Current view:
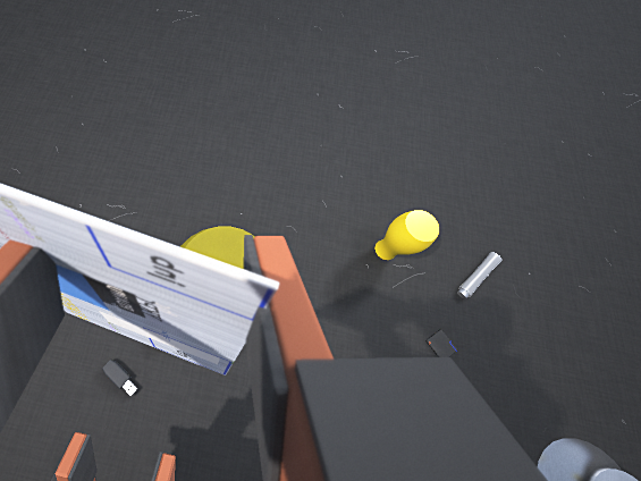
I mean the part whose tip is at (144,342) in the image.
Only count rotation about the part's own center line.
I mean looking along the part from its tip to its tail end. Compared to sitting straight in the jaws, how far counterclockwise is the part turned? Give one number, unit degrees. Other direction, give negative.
21
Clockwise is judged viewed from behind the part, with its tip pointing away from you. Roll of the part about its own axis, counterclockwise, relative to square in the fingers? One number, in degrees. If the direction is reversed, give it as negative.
-21
